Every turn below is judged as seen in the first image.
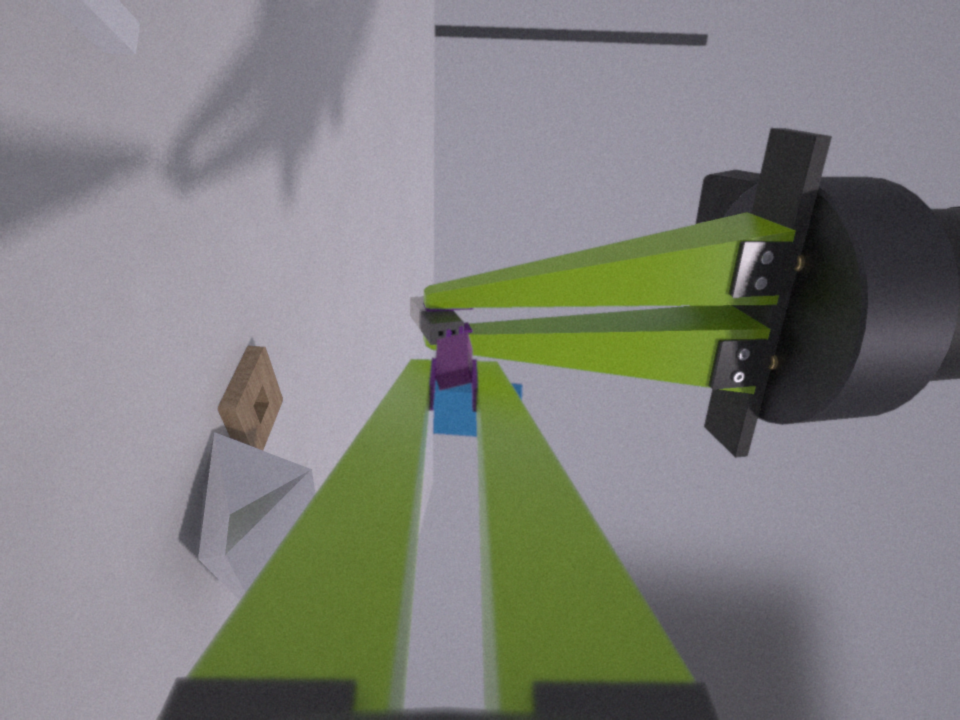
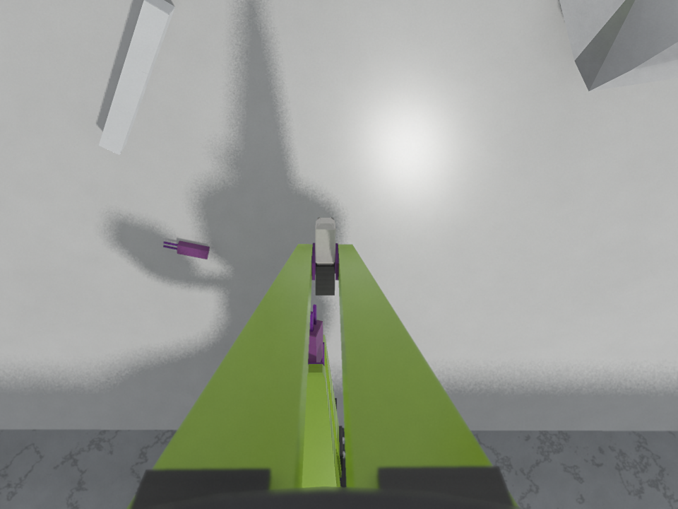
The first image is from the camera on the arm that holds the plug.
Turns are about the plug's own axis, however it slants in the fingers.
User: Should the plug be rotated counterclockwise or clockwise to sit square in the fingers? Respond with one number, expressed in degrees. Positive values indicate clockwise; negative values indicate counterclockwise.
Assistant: +16.9
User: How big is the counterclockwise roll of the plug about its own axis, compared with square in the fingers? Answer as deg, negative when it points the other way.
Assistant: +16.9
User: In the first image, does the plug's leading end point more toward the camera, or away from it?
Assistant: away
